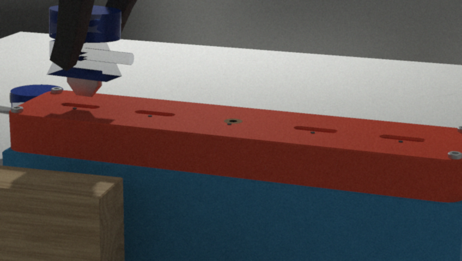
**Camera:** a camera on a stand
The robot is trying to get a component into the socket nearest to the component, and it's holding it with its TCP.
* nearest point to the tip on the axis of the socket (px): (79, 95)
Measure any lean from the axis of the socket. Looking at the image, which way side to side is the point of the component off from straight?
Left
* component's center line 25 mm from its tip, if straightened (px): (82, 46)
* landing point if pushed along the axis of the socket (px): (84, 105)
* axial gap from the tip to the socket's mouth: 5 mm
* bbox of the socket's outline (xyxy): [61, 102, 99, 108]
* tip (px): (84, 95)
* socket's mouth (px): (80, 105)
